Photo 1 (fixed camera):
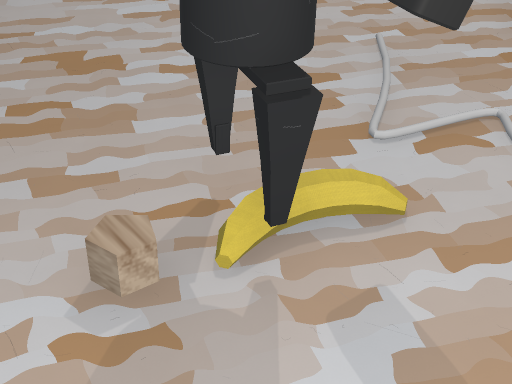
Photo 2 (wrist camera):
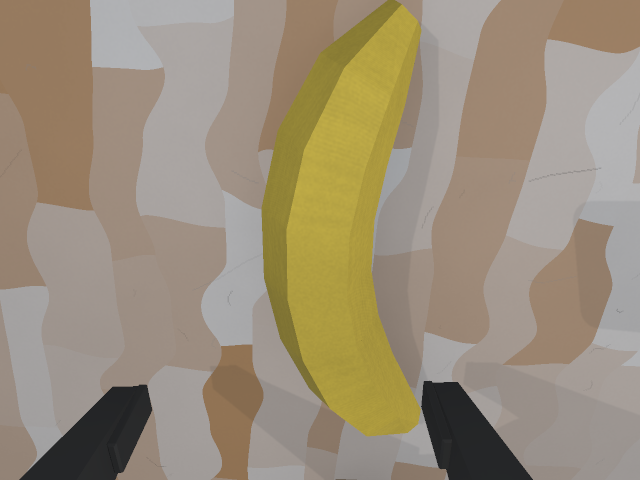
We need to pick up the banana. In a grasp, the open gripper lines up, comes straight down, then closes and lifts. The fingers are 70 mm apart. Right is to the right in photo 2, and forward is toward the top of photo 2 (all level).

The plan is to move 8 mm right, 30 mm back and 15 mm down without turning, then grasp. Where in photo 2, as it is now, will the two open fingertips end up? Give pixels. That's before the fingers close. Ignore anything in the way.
[207, 437] and [430, 435]

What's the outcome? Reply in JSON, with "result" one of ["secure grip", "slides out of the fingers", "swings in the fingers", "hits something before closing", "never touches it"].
{"result": "slides out of the fingers"}

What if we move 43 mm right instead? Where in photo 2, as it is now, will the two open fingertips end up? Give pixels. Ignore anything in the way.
[316, 396] and [588, 393]

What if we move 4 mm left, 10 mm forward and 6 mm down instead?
[137, 349] and [404, 345]

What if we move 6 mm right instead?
[175, 396] and [447, 393]

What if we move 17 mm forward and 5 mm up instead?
[131, 356] and [433, 352]
